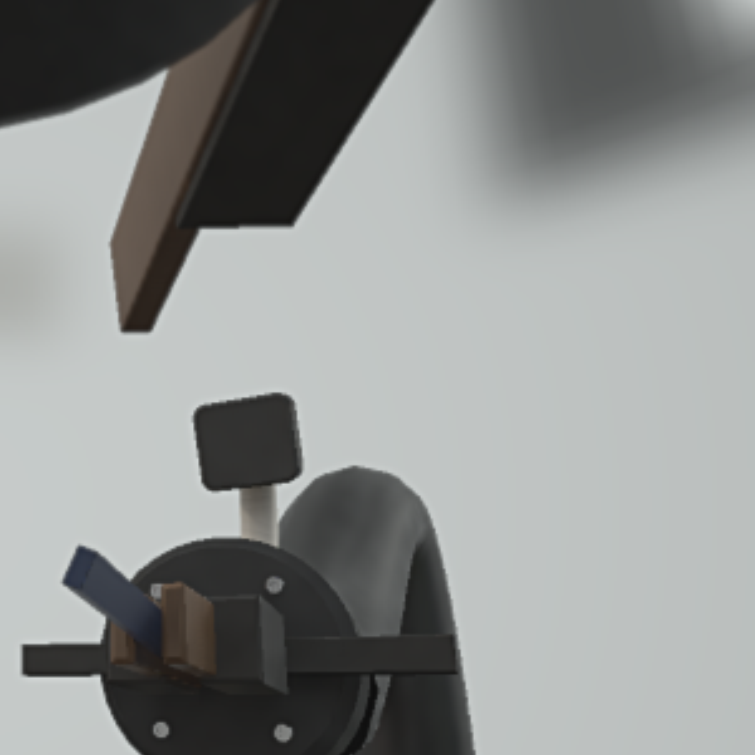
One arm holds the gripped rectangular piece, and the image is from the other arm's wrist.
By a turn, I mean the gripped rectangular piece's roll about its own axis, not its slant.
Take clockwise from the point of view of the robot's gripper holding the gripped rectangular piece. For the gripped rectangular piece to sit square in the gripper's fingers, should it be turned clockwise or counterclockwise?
clockwise
